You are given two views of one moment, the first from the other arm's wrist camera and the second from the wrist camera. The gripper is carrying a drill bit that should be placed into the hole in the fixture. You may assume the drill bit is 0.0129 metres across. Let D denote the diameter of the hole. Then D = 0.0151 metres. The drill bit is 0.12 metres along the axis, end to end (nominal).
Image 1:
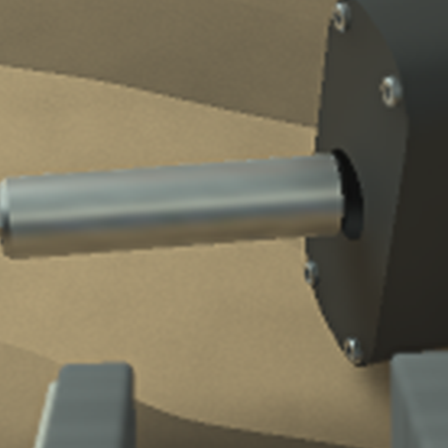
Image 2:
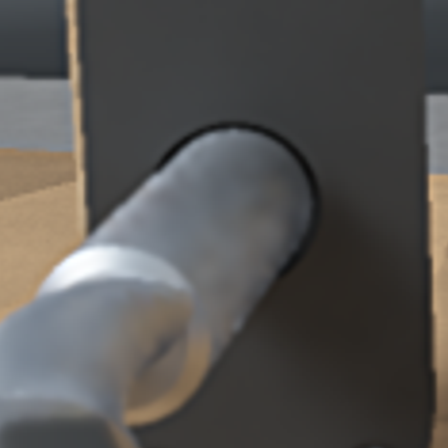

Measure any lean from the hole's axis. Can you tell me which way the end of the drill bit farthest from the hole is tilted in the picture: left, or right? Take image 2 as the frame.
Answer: Left
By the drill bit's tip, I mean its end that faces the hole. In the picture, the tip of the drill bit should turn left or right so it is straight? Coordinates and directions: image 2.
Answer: left
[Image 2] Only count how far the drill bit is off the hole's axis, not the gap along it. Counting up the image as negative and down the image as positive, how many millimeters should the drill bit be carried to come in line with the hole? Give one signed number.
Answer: +0.9 mm
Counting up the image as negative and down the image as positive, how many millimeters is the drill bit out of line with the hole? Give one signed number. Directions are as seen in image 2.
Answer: -0.9 mm
